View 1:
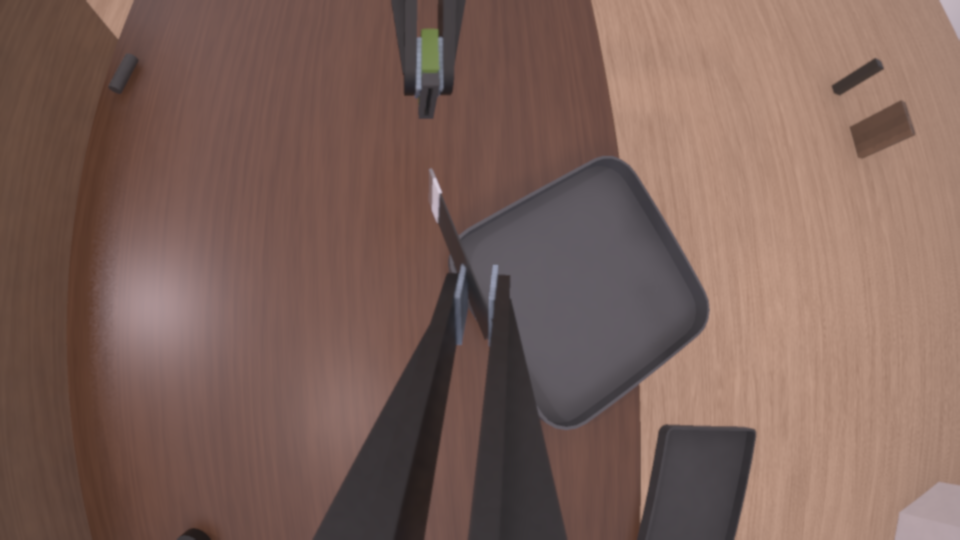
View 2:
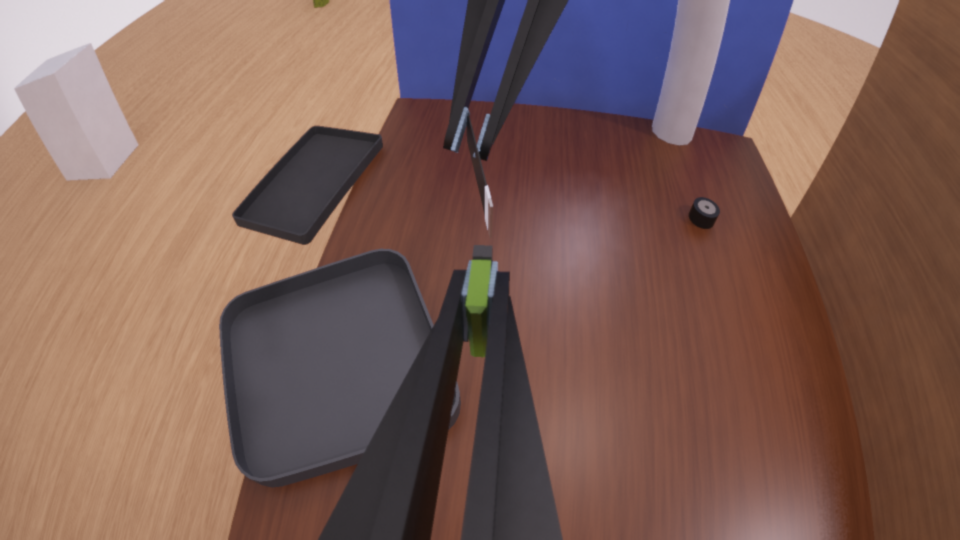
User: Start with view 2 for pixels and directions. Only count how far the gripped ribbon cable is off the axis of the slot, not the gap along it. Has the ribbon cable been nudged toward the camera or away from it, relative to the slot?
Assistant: Away from it

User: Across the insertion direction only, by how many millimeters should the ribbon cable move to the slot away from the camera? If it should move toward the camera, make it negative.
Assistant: -5 mm

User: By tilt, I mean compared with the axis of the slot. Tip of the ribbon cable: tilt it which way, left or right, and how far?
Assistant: 17° to the left

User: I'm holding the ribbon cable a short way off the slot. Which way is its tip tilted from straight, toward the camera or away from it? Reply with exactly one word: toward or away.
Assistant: away
